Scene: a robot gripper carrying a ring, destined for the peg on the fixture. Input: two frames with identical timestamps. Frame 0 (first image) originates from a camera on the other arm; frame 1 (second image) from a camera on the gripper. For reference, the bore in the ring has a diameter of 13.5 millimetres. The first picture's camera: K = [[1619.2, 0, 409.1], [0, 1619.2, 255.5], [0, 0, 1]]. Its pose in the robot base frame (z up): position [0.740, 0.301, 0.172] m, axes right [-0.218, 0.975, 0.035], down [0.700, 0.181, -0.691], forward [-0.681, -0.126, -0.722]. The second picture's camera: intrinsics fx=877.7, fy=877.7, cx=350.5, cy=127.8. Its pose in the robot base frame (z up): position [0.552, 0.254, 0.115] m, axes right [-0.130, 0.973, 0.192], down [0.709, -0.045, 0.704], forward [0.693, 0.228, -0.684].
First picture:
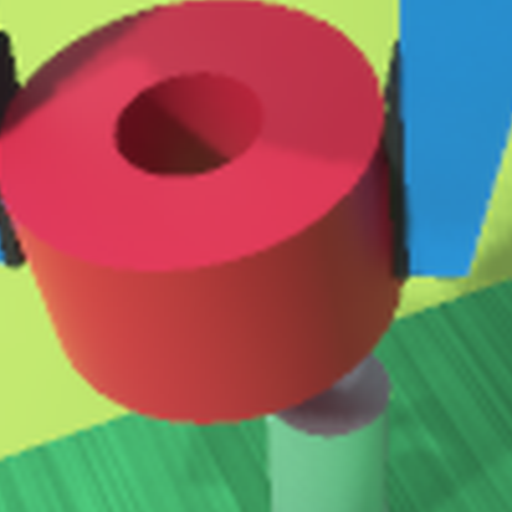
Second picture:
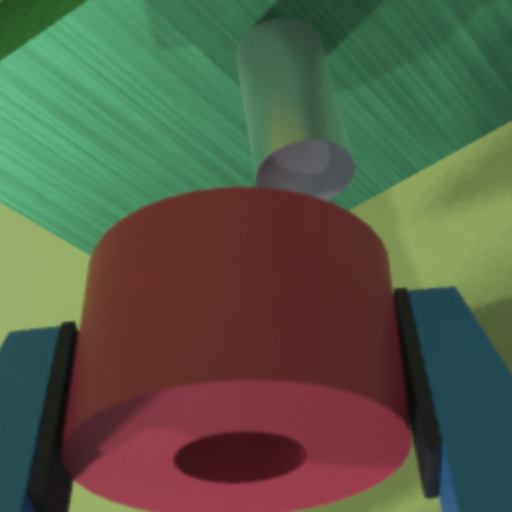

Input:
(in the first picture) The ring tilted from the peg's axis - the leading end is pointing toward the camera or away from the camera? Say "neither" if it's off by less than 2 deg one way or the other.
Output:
neither
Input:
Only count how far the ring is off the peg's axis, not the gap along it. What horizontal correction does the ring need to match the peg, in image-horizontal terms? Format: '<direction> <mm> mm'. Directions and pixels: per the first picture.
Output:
right 9.7 mm
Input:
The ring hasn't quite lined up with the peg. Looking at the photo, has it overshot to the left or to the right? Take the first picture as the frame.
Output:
It has overshot to the left.
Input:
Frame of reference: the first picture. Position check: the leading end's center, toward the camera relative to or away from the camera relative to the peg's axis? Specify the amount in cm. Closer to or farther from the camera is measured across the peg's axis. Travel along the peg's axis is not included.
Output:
Away, 0.20 cm
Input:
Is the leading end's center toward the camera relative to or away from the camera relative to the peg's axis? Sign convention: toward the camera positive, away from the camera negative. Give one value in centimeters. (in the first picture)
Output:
-0.20
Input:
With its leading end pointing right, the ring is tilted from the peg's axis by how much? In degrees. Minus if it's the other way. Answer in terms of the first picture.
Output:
7
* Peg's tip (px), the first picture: (328, 386)
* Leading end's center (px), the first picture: (229, 282)
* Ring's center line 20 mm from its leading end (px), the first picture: (192, 136)
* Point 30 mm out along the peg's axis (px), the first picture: (328, 179)
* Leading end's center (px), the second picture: (242, 276)
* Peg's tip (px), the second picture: (305, 174)
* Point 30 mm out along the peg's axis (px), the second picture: (349, 381)
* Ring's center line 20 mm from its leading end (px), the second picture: (240, 443)
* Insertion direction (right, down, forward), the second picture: [-0.19, -0.70, 0.68]
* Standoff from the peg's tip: 1.45 cm
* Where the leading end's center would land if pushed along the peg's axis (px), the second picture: (229, 184)
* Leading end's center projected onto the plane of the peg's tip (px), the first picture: (235, 375)
